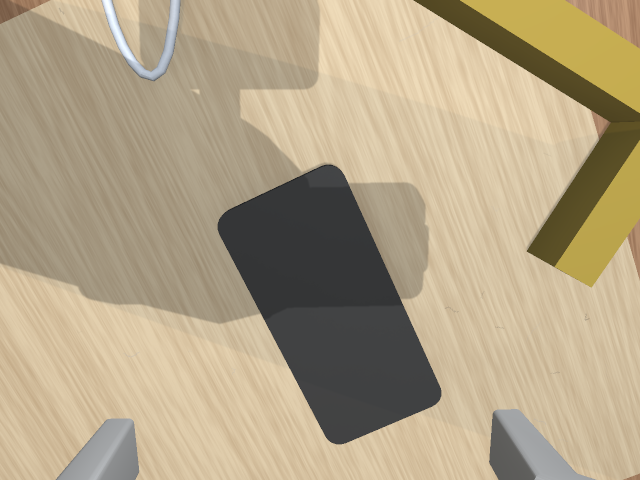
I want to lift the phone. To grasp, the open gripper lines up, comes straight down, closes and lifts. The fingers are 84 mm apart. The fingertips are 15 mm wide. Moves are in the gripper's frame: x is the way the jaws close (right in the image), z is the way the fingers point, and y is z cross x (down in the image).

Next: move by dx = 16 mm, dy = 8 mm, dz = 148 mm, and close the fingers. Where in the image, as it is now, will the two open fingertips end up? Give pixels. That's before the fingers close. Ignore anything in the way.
[263, 285] and [419, 282]

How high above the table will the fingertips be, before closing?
-10 mm

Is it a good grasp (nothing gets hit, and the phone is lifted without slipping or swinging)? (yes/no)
no
